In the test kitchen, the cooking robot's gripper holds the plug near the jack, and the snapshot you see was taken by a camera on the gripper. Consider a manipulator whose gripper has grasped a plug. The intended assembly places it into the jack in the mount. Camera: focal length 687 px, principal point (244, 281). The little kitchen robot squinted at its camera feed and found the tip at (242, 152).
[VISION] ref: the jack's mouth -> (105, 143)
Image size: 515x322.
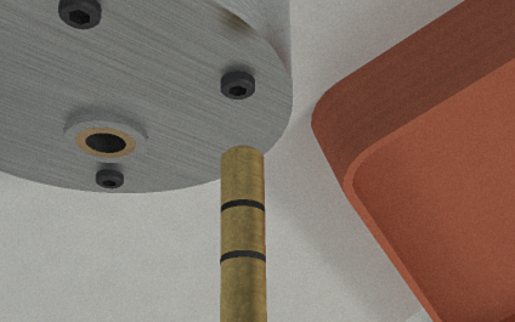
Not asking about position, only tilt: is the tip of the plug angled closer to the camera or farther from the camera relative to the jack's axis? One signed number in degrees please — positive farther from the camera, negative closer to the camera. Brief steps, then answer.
If it were straight, the plug would be seen about 61° from end-on
It's seen about 61° from end-on
Its rear end leans 61 - 61 = 0°
Final answer: 0
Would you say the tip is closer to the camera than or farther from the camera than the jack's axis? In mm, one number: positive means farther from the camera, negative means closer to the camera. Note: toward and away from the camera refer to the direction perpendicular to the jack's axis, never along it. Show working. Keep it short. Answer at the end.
Tip at (242, 152), jack at (105, 143)
Gap along the axis ≈ 9.5 mm
Pushed straight in, it lands at (241, 96)
Its miss has a component of 54.0 px closer to the camera
Scale that way ≈ 3.33 px/mm
Offset = 54.0 / 3.33 = 16.2 mm
Final answer: -16.2
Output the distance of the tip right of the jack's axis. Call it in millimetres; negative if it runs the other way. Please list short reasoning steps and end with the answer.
Tip at (242, 152), jack at (105, 143)
Gap along the axis ≈ 9.5 mm
Pushed straight in, it lands at (241, 96)
Its miss has a component of 134.2 px right
Scale that way ≈ 6.28 px/mm
Offset = 134.2 / 6.28 = 21.4 mm
Final answer: 21.4
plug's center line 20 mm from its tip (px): (243, 282)
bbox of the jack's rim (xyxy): [85, 132, 126, 152]
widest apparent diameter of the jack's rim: 41 px
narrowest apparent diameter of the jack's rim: 20 px
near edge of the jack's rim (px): (104, 132)
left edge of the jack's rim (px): (85, 141)
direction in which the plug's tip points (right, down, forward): [-0.01, -0.95, 0.32]
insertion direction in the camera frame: [-0.01, -0.95, 0.32]
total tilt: 0°
